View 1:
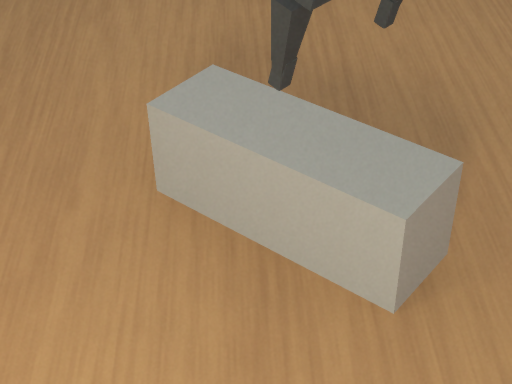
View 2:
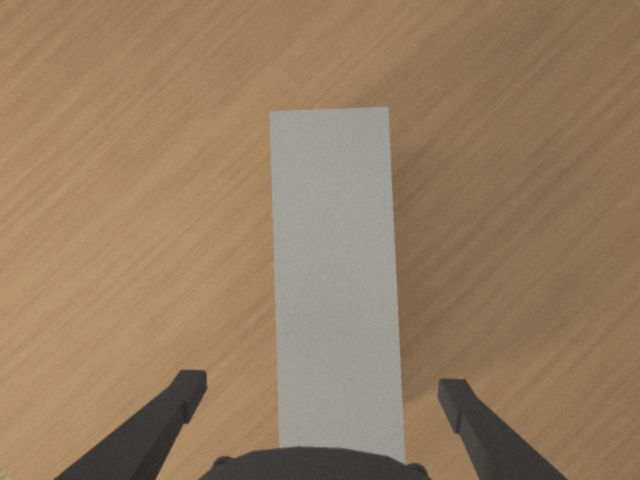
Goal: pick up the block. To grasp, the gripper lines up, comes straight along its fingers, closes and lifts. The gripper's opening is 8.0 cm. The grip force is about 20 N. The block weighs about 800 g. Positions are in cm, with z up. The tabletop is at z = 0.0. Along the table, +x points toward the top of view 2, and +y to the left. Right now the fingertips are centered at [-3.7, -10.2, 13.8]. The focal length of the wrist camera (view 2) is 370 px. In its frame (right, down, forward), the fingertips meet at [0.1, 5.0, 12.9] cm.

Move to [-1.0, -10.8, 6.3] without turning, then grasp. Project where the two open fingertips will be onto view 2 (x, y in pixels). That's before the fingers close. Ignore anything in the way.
[261, 288] and [406, 292]

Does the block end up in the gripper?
Yes.
